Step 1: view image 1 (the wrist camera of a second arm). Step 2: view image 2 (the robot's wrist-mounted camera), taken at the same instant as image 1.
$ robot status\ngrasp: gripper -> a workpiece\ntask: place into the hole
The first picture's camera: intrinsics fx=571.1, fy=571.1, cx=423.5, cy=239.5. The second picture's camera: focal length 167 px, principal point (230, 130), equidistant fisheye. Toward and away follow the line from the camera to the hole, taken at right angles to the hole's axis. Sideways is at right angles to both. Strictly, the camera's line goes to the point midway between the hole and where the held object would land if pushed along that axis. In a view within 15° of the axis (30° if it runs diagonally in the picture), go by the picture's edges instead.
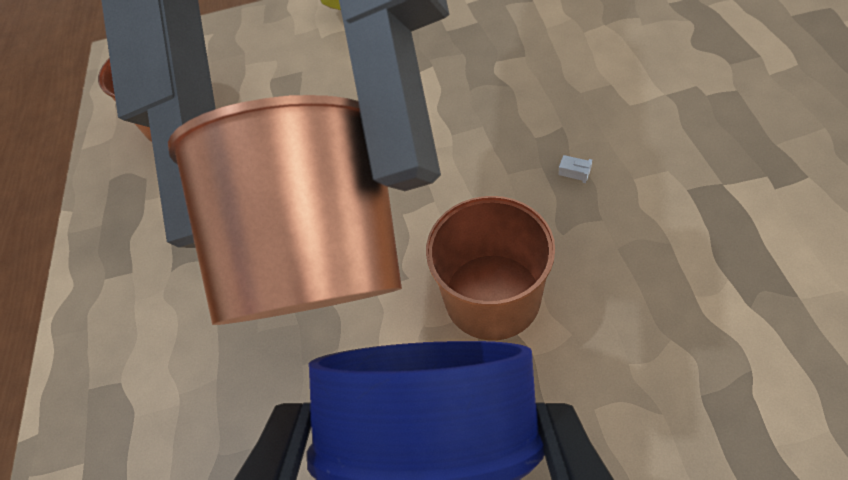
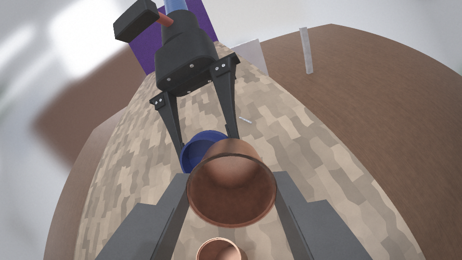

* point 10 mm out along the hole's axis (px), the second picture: (202, 169)
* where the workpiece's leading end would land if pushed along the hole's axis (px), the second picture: (233, 159)
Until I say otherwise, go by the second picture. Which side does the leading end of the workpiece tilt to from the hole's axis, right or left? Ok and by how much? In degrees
7° left
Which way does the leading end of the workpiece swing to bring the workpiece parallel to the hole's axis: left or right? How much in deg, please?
7° right
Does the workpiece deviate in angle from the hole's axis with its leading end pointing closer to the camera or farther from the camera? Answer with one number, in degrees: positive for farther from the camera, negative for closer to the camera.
4
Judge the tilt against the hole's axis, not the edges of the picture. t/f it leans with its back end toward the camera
true
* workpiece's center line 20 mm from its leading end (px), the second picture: (231, 176)
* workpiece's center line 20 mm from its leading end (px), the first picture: (297, 233)
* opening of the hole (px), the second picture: (205, 164)
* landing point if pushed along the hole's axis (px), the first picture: (312, 358)
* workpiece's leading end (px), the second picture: (231, 165)
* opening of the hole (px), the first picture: (420, 354)
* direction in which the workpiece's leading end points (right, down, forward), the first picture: [0.20, 0.97, -0.12]
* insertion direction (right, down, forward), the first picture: [0.06, 1.00, -0.07]
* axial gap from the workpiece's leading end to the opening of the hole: 14 mm
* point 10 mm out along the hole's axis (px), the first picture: (418, 315)
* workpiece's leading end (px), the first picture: (310, 306)
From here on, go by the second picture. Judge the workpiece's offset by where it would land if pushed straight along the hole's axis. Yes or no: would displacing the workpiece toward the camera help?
No
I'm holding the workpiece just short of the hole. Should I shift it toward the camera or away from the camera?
I should shift it away from the camera.
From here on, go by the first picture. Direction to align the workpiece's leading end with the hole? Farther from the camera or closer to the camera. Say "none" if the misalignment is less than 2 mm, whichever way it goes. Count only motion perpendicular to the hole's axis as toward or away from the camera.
closer
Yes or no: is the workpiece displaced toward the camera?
No
